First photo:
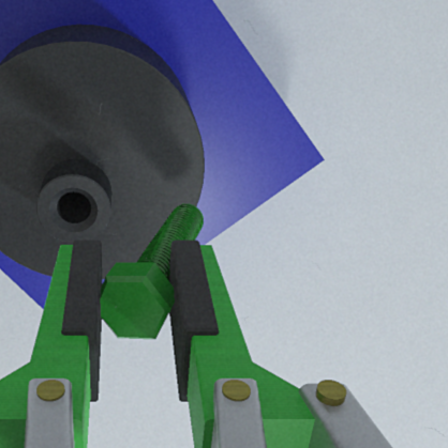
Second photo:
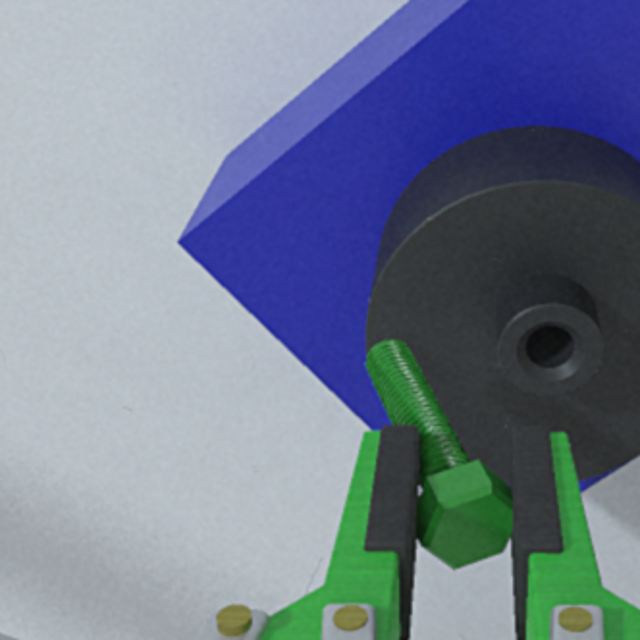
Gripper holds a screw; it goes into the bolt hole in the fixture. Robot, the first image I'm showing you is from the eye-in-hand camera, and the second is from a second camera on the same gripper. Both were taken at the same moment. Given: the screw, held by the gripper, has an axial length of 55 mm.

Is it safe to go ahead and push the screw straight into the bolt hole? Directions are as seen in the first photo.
No. Tilt the screw's rear end 18° right and 3° to the far side, pivoting on its tip. Shift the screw 33.3 mm left and 1.7 mm to the near side. Then push it straight in.
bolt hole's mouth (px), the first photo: (73, 210)
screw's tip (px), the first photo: (187, 218)
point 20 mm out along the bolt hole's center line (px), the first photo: (68, 240)
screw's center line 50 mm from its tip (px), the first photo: (136, 299)
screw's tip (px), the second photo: (388, 359)
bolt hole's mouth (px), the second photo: (550, 351)
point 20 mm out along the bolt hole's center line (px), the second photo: (557, 403)
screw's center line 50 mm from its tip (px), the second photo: (465, 513)
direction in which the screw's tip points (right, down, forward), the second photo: [-0.33, -0.49, 0.81]
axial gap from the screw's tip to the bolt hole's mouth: 4.7 mm
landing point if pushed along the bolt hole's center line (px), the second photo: (389, 347)
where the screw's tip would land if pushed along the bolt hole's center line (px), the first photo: (186, 212)
